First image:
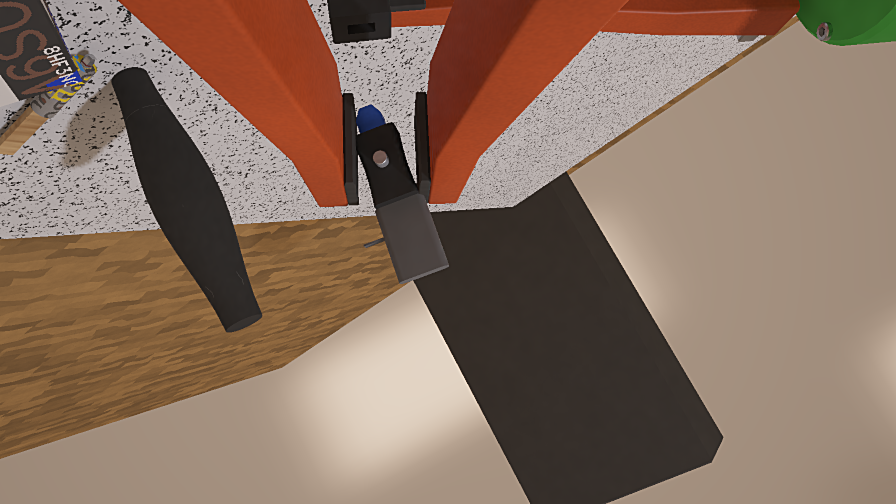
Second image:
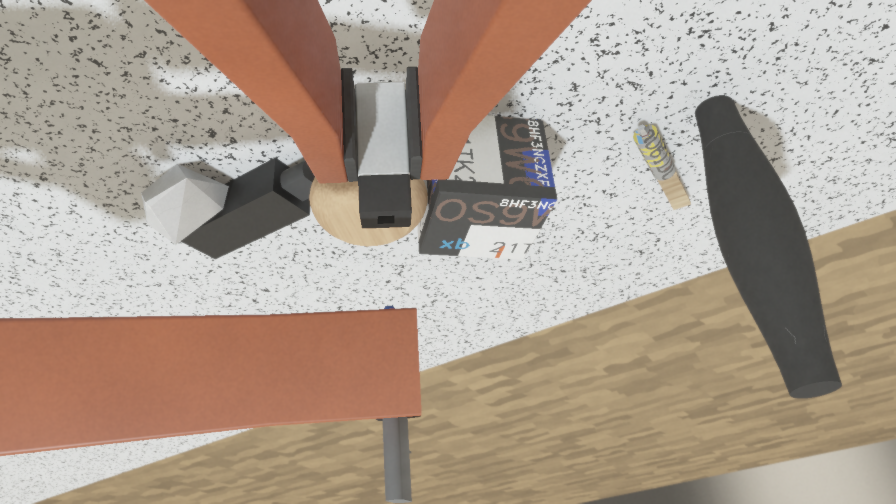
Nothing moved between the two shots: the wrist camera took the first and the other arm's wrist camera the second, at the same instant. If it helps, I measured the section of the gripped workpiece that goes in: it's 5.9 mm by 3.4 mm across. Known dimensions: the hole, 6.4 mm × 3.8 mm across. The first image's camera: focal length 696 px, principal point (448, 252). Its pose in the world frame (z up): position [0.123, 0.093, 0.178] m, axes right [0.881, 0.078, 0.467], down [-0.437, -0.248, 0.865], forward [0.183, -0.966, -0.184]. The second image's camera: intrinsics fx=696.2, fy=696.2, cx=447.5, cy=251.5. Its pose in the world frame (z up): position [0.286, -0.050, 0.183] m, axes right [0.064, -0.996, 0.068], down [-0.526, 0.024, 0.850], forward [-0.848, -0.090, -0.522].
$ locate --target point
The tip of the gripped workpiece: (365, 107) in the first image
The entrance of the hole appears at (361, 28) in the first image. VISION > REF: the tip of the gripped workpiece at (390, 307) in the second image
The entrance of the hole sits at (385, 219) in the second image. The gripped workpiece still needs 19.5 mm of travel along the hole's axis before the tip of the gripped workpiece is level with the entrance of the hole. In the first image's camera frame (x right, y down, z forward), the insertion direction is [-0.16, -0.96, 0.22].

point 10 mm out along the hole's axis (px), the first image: (367, 67)
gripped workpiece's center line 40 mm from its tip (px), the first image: (424, 274)
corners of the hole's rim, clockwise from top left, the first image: (347, 25), (375, 22), (375, 31), (348, 34)
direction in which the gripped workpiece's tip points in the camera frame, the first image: [-0.33, -0.92, 0.19]
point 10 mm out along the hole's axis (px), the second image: (387, 263)
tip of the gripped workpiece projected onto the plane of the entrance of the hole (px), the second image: (386, 221)
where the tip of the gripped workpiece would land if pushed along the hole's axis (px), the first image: (354, 29)
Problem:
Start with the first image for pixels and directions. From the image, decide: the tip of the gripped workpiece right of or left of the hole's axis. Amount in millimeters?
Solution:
left, 1.6 mm
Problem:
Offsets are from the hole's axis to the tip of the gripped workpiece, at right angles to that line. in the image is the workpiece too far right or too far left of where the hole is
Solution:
too far left
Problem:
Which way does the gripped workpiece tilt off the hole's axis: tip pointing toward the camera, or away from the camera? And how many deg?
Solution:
0 deg
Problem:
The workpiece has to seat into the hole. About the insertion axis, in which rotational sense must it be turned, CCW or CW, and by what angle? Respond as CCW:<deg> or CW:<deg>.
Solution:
CW:12
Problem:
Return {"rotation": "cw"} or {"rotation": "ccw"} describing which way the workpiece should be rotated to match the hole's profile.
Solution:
{"rotation": "cw"}
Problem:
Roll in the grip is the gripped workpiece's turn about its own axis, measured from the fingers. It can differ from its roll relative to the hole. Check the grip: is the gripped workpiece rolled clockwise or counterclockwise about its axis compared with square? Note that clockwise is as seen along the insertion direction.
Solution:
counterclockwise
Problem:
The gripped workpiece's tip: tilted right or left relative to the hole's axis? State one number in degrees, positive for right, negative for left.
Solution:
-10
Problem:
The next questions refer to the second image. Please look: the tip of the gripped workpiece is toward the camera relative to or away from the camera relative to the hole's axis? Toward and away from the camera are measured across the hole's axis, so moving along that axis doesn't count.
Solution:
away
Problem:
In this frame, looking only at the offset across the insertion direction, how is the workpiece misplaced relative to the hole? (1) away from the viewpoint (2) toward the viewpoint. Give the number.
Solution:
1
